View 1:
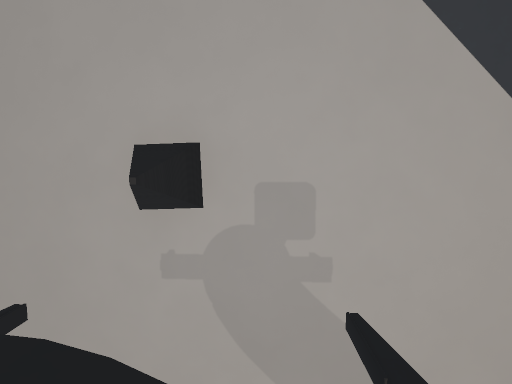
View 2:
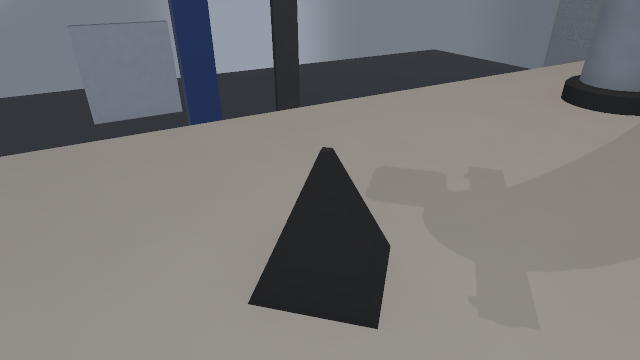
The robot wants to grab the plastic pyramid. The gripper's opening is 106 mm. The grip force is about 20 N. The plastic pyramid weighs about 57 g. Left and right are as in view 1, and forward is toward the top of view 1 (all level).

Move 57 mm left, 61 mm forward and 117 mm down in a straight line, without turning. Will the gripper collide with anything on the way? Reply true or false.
false
